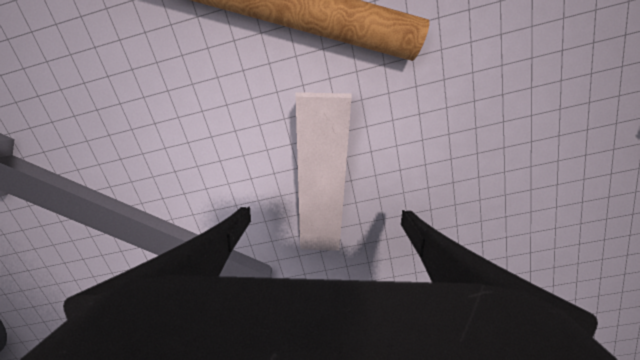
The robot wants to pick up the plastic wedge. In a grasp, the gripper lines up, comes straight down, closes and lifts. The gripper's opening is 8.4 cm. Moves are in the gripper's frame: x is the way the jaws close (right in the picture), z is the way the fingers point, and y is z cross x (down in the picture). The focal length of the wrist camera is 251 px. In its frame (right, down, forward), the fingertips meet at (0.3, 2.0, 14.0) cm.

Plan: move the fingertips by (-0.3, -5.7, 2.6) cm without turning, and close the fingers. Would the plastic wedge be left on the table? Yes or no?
No
